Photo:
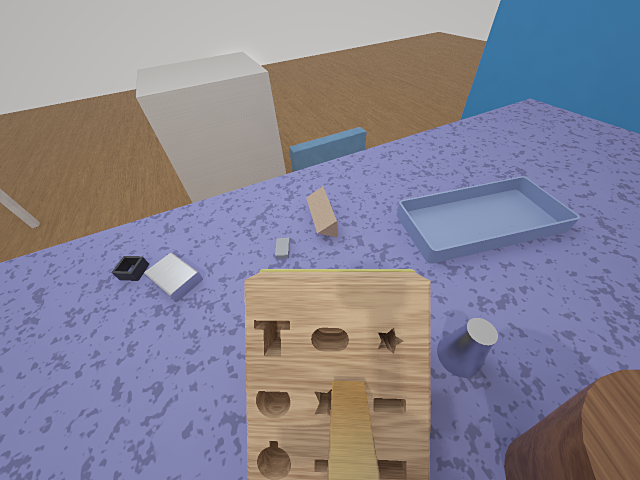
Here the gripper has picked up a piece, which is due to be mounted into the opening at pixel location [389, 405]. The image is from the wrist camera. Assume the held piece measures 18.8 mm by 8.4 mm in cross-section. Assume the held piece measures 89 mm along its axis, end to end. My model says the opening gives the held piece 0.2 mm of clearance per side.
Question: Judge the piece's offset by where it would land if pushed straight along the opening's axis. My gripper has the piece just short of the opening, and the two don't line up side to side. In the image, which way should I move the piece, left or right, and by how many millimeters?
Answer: Right, 22 mm

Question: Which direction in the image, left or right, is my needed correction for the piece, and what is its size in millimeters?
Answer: Right, 22 mm

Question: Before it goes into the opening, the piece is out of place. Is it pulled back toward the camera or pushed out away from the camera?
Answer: Pulled back

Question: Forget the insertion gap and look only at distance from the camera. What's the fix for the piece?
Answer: Move it away from the camera.
